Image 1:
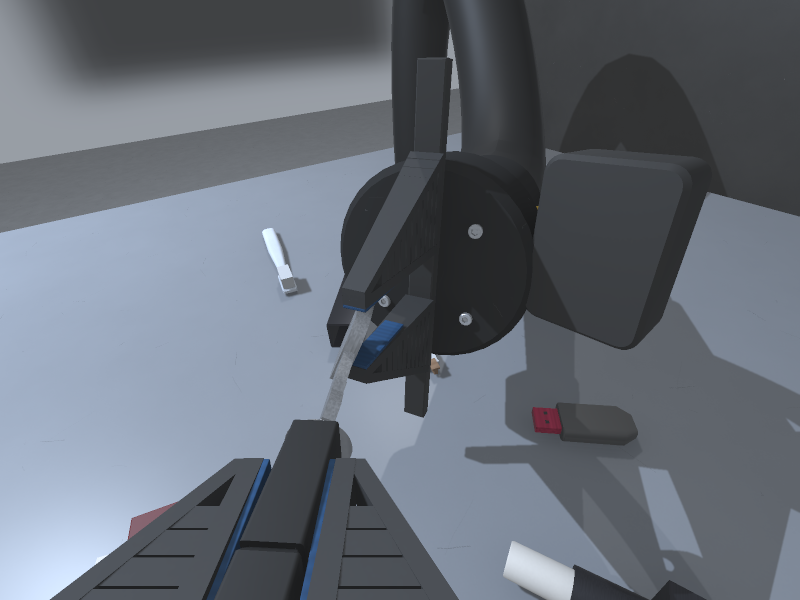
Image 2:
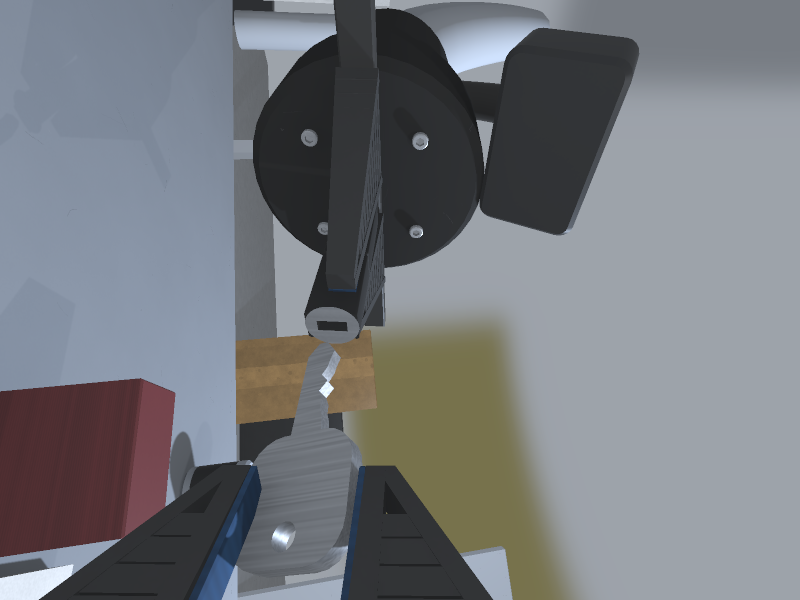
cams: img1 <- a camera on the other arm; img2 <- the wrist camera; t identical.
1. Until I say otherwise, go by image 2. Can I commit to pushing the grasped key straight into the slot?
No. Tilt the grasped key's back end 2° to the left, pivoting on its tip. Twist it 23° clockwise, as seen from its back end. Then push it straight in.
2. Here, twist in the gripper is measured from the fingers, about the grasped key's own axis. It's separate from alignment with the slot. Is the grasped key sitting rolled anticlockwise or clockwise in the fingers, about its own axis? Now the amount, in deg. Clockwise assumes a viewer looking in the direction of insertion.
22° anticlockwise
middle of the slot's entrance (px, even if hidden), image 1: x=318, y=446
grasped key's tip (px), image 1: x=326, y=422
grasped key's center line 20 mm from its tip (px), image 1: x=345, y=362
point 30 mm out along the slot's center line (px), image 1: x=347, y=356
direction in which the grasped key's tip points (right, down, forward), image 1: [-0.05, 0.44, -0.89]
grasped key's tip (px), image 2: x=327, y=346
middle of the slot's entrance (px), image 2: x=332, y=326
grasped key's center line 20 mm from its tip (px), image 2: x=310, y=432
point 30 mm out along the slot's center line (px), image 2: x=301, y=453
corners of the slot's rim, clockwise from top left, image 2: x=316, y=320, x=346, y=321, x=347, y=331, x=318, y=330
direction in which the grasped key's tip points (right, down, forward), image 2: [0.01, -0.69, 0.72]
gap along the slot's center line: 6.2 mm
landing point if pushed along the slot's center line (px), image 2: x=332, y=325
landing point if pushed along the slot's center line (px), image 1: x=319, y=446
